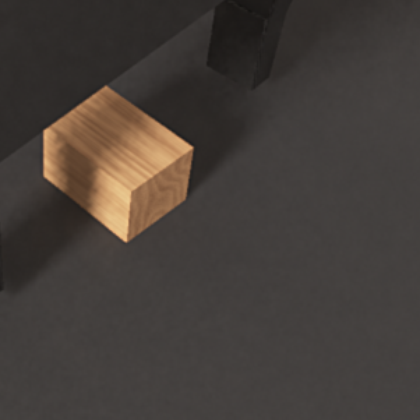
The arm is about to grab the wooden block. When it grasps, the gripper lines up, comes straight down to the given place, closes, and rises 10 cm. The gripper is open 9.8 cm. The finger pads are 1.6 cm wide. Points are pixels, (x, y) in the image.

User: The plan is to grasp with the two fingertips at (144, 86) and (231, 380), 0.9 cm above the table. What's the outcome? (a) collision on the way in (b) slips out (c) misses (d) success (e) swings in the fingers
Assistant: b
